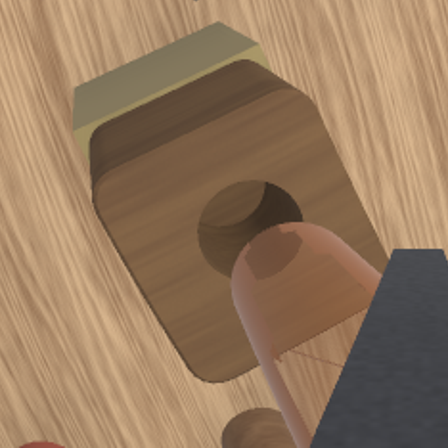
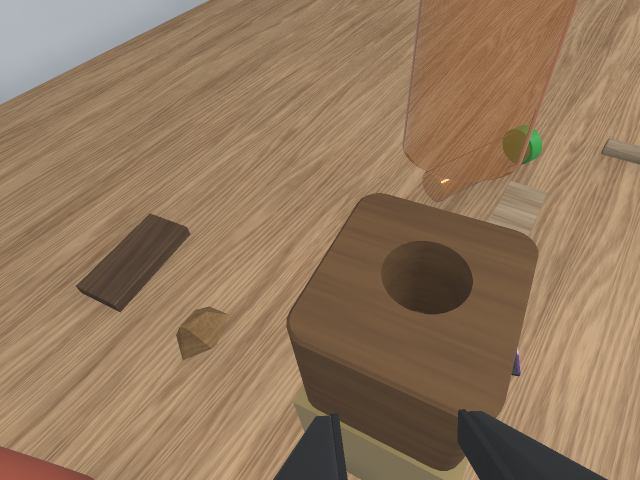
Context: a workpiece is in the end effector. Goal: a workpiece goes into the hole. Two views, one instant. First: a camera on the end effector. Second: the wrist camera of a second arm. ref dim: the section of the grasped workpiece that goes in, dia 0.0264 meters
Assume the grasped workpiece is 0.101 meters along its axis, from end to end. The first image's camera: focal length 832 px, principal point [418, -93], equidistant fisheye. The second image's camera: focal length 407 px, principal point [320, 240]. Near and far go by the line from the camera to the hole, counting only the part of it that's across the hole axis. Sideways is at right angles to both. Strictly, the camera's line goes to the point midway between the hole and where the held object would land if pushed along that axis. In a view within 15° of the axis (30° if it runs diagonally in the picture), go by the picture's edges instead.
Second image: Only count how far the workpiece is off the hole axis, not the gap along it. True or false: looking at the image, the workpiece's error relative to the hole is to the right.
True
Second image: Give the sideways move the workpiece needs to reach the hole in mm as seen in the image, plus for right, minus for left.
-1.9 mm
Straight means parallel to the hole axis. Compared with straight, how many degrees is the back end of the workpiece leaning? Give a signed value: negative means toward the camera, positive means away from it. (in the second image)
+8°
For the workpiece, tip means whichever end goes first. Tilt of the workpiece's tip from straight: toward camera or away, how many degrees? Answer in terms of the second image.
Toward, 8°
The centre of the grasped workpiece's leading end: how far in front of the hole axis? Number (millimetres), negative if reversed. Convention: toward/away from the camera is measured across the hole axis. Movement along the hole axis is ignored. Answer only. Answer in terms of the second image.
-3.6
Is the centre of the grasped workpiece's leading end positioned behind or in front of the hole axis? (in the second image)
behind
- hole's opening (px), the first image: [251, 231]
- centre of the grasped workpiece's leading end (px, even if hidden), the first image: [294, 282]
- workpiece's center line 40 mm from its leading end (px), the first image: [343, 349]
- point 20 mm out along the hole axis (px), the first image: [269, 259]
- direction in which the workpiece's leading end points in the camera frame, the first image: [-0.33, 0.16, 0.93]
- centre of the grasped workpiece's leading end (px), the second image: [459, 152]
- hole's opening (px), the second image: [426, 275]
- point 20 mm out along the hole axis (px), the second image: [434, 232]
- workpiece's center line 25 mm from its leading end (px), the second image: [486, 35]
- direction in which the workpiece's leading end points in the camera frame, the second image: [0.03, 0.74, 0.68]
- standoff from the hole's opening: 44.6 mm
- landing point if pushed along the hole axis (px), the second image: [434, 267]
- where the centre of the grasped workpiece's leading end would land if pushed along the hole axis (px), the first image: [249, 216]
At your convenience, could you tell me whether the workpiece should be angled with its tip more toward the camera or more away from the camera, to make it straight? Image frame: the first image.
Toward
